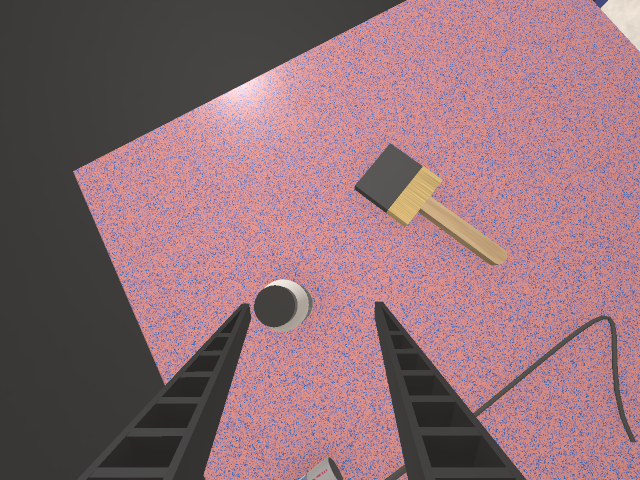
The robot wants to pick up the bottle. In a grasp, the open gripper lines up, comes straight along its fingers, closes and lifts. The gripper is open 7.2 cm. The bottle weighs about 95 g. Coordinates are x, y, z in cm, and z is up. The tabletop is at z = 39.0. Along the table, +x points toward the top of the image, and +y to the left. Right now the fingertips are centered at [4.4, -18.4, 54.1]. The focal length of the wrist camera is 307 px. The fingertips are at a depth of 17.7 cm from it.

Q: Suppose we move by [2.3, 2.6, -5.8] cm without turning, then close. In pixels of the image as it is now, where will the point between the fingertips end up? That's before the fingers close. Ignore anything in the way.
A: [282, 277]

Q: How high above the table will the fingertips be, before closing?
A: 9.4 cm

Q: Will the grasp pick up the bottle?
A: Yes

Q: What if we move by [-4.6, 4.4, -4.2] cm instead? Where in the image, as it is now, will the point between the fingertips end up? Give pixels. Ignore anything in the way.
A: [251, 376]

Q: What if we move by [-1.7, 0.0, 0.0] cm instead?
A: [312, 340]
